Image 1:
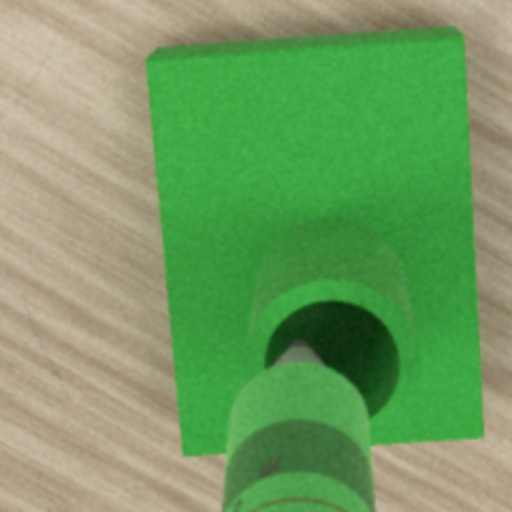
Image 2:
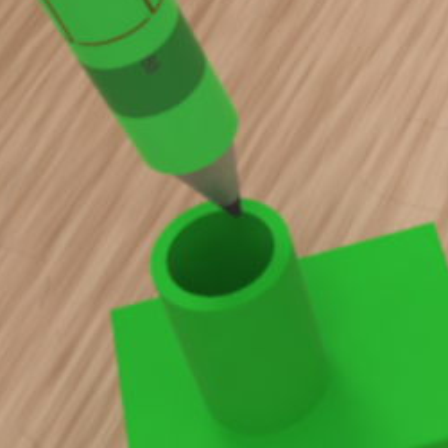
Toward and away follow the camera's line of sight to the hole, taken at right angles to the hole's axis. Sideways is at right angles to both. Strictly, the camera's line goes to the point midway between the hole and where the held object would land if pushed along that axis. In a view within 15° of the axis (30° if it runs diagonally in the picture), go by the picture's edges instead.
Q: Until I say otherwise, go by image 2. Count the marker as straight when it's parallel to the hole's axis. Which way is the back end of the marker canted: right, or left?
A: It's canted left.
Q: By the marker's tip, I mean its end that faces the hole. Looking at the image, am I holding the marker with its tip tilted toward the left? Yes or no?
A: No
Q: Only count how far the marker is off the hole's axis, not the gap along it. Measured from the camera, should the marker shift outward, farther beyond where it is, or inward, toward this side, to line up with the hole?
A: Inward
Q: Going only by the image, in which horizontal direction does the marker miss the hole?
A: Rightward
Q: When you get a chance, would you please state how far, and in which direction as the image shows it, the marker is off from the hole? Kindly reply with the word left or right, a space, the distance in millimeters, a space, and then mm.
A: right 5.3 mm
